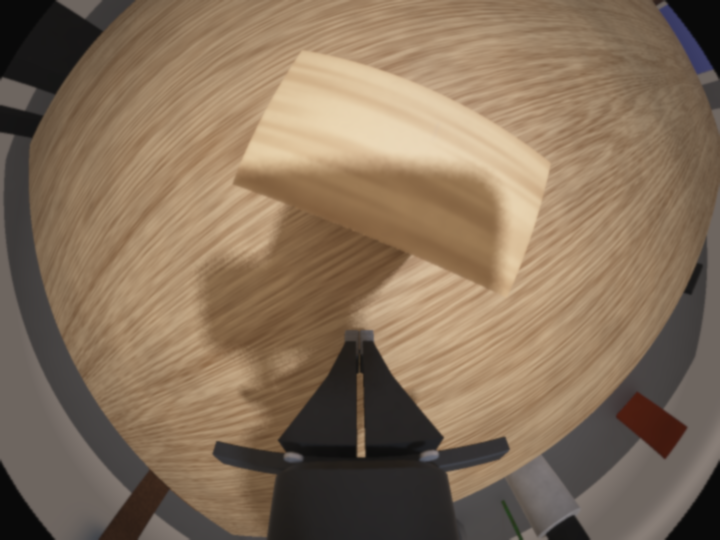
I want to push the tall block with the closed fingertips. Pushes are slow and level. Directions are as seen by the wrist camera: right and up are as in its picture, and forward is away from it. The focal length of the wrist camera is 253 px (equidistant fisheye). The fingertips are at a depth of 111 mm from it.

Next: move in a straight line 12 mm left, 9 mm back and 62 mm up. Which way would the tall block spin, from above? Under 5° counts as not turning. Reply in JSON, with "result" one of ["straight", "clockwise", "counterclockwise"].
{"result": "clockwise"}
